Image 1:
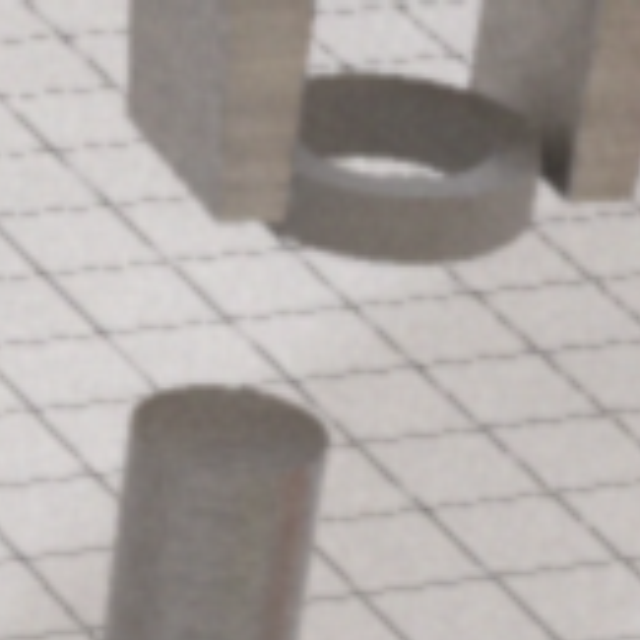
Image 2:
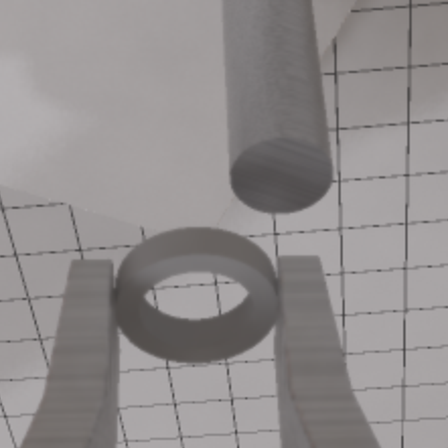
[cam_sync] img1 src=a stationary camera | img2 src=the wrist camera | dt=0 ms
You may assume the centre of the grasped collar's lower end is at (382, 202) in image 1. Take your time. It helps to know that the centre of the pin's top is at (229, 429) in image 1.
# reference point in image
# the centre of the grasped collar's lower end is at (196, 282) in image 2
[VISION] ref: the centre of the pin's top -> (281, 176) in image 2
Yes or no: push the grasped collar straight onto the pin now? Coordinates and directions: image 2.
No. Shift the grasped collar 11.4 mm to the right and 4.8 mm nearer to the camera. Then push it straight on.
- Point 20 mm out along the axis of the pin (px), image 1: (268, 145)
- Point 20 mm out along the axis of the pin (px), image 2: (291, 292)
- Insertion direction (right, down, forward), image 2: [-0.03, -0.72, 0.69]
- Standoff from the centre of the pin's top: 13.1 mm
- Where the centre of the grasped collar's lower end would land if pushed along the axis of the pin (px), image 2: (194, 208)
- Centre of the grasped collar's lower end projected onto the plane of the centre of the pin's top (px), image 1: (355, 382)
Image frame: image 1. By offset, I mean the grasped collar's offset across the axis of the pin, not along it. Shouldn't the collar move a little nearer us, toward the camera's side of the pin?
Yes
